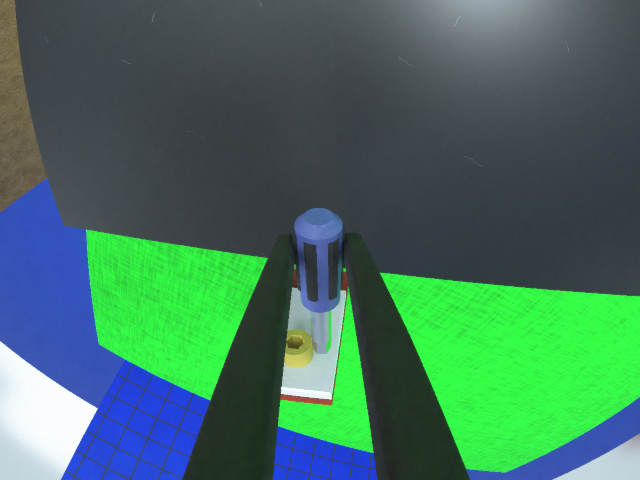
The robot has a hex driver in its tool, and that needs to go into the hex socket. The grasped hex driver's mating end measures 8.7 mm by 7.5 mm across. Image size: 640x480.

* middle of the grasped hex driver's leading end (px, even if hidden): (321, 347)
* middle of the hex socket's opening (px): (294, 341)
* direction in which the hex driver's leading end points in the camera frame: [0.03, 0.77, 0.63]
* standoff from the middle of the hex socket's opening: 6.9 mm
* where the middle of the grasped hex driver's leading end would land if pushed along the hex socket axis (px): (322, 356)
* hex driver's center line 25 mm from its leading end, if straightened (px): (318, 311)

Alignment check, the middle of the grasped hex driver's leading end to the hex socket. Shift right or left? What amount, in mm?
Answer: 12.4 mm left

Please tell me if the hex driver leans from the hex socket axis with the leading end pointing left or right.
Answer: left

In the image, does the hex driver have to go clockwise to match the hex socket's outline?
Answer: Yes.

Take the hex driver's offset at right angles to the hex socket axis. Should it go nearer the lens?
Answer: No

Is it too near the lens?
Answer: Yes

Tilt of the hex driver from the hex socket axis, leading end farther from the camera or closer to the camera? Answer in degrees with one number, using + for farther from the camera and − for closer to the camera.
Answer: 5.9

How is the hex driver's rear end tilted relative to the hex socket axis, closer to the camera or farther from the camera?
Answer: closer
